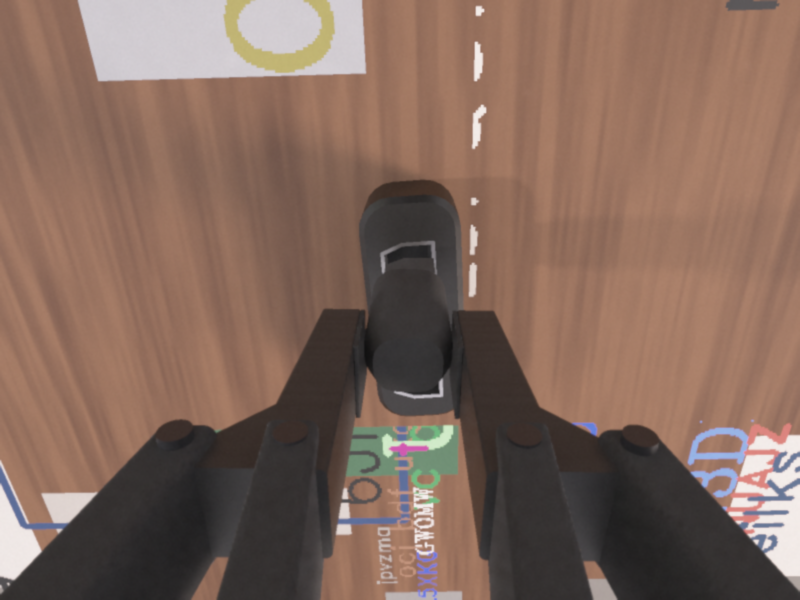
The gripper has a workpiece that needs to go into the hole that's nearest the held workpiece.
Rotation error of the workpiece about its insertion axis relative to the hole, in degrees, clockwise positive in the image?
+5
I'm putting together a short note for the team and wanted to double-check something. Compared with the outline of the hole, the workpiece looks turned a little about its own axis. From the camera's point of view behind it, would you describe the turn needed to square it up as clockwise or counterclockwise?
Counterclockwise
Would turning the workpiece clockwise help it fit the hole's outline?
No.
